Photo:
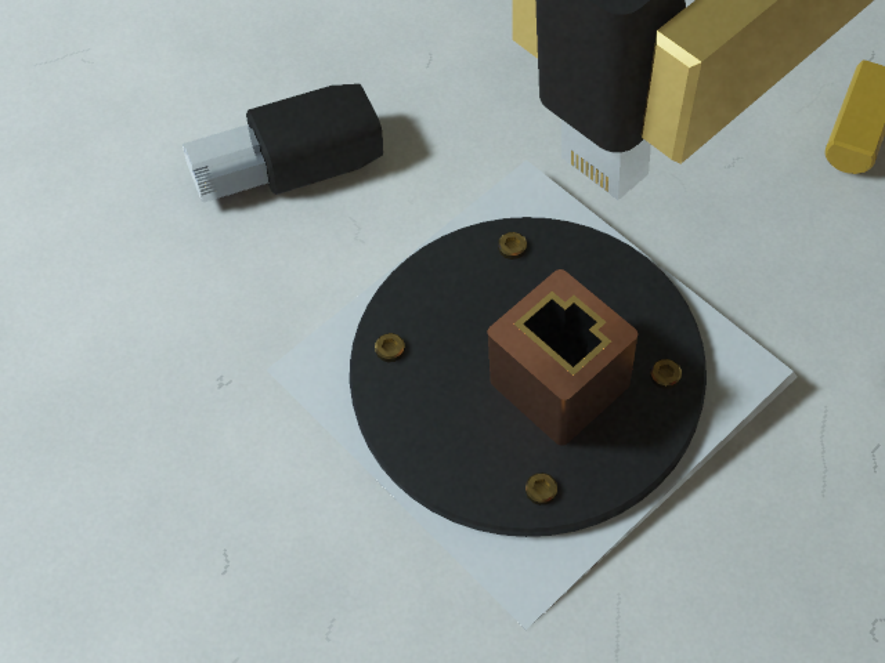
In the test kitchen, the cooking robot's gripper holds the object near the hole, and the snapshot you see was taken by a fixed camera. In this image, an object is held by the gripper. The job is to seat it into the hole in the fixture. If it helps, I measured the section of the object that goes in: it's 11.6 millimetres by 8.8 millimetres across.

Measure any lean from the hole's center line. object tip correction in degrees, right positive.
-2
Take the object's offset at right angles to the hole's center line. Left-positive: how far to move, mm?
4.9 mm
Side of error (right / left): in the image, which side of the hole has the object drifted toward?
Right
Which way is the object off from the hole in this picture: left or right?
right
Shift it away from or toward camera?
Toward
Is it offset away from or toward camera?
Away
